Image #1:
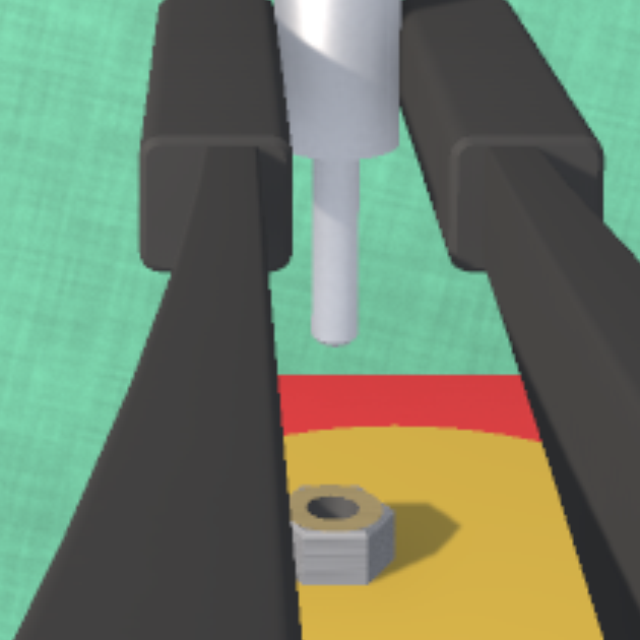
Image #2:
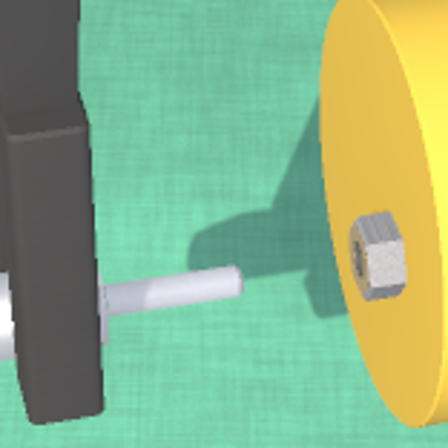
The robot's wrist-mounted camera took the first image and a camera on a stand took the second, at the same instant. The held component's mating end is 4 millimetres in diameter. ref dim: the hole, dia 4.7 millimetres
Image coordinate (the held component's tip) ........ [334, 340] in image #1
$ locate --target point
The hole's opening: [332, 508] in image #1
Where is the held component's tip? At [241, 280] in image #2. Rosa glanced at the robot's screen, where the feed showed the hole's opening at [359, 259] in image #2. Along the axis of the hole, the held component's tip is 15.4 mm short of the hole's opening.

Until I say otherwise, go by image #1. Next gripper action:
It's lined up and straight, so slide it straight in.
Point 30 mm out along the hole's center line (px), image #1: [335, 180]
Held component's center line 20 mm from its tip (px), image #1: [336, 118]
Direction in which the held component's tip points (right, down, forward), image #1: [0.00, 0.99, 0.17]
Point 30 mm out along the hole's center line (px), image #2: [127, 296]
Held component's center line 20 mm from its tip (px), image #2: [84, 304]
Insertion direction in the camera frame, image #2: [0.97, -0.17, 0.19]
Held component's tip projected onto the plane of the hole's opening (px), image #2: [358, 261]
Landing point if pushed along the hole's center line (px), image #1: [332, 506]
